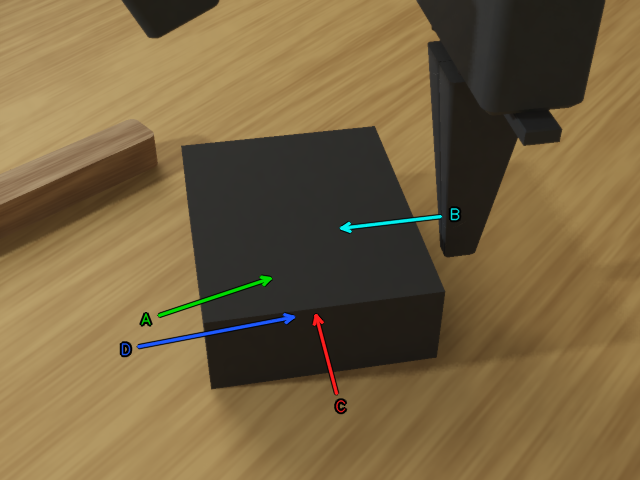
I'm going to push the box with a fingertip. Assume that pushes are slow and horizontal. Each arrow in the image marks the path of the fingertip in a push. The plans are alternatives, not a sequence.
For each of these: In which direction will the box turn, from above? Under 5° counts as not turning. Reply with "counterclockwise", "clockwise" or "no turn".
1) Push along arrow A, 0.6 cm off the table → no turn
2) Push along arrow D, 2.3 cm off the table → counterclockwise
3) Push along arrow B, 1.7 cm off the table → counterclockwise
